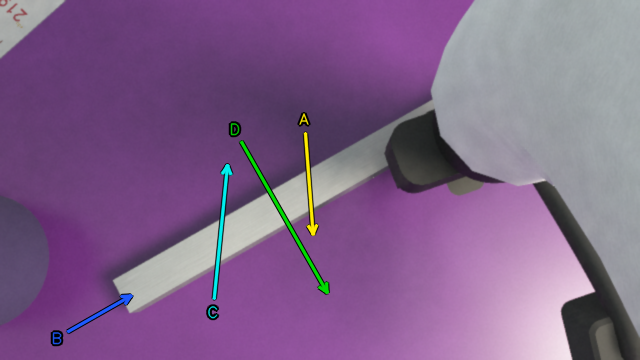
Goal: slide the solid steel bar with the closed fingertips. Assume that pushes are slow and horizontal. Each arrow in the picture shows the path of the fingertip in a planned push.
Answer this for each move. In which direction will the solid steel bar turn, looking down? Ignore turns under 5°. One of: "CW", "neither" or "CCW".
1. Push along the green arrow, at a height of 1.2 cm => CCW
